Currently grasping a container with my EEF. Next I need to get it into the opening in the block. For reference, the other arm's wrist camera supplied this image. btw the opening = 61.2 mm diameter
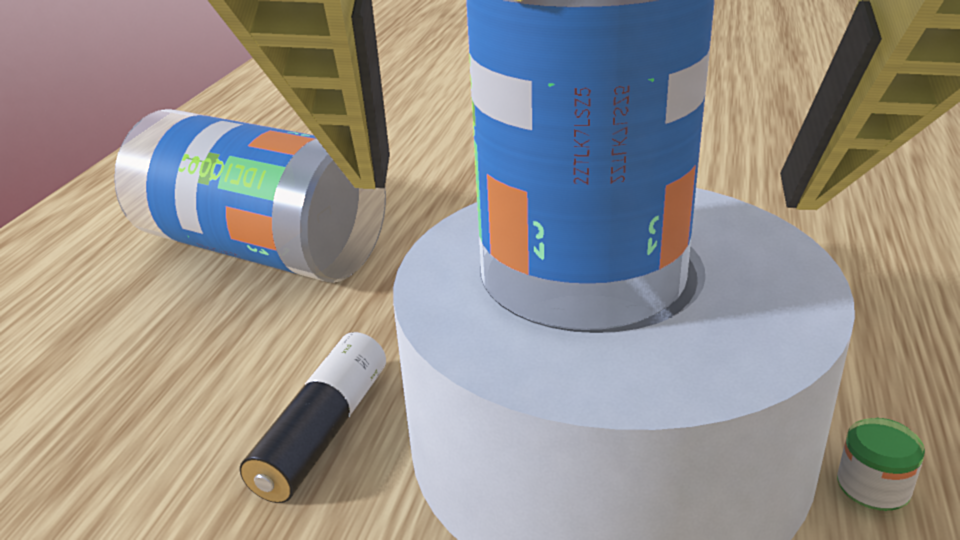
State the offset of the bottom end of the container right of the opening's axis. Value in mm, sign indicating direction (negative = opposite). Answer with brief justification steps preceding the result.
Leading end at [582, 274], opening at [591, 267]
Gap along the axis ≈ 0.1 mm
Pushed straight in, it lands at [582, 274]
Its miss has a component of 8.4 px left
Scale that way ≈ 3.46 px/mm
Offset = 8.4 / 3.46 = 2.4 mm
Answer: -2.4
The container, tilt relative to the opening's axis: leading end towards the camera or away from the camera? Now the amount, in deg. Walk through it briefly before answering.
If it were straight, the container would be seen about 58° from end-on
It's seen about 58° from end-on
Its rear end leans 58 - 58 = 0°
Answer: 0 degrees
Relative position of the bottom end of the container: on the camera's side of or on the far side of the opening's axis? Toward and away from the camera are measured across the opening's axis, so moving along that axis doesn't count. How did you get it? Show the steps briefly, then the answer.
Leading end at [582, 274], opening at [591, 267]
Gap along the axis ≈ 0.1 mm
Pushed straight in, it lands at [582, 274]
Its miss has a component of 7.7 px towards the camera
Scale that way ≈ 1.82 px/mm
Offset = 7.7 / 1.82 = 4.2 mm
Answer: camera's side
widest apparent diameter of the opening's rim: 210 px
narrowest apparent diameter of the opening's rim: 111 px
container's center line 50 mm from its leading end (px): [585, 111]
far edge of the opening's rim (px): [591, 217]
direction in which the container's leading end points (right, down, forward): [0.05, 0.85, 0.53]
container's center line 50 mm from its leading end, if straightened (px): [585, 111]
